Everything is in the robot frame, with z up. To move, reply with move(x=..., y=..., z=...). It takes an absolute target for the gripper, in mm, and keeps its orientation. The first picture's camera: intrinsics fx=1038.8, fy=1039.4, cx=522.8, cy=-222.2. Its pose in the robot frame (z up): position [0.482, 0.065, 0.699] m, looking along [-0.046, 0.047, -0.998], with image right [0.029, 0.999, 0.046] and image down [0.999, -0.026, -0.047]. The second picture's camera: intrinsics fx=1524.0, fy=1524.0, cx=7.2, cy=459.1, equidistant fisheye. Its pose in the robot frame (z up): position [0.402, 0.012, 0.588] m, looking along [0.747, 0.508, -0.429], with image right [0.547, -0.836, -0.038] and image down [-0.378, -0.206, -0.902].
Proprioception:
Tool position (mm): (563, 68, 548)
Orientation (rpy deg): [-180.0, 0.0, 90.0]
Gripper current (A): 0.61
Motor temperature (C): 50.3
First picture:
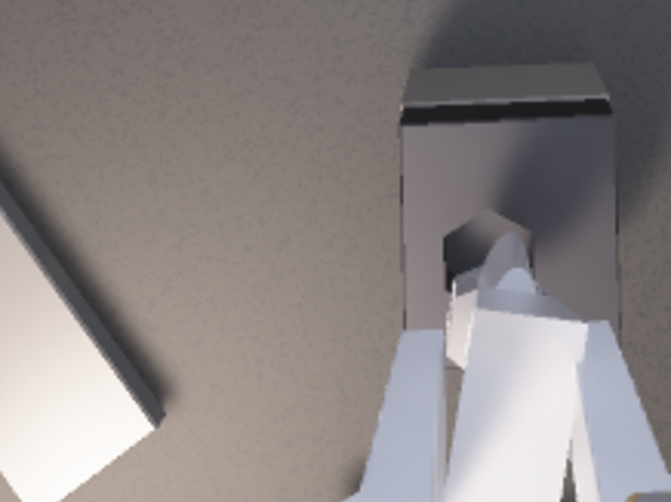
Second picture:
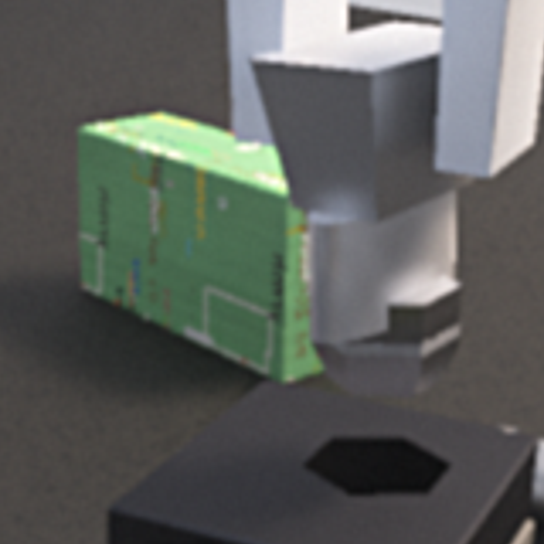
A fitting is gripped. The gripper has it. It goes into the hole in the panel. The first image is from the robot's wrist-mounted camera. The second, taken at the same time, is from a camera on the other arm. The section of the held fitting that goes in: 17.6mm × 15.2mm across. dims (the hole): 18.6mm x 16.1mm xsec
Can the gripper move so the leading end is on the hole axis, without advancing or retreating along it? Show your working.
Now at (563, 68, 548)
Move by (-2, -1, 0)
x: 563 - 2 = 561
y: 68 - 1 = 67
z: 548 + 0 = 548
Answer: move(x=561, y=67, z=548)

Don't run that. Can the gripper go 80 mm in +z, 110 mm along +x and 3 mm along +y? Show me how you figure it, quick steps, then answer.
Now at (563, 68, 548)
Move by (110, 3, 80)
x: 563 + 110 = 673
y: 68 + 3 = 71
z: 548 + 80 = 628
Answer: move(x=673, y=71, z=628)
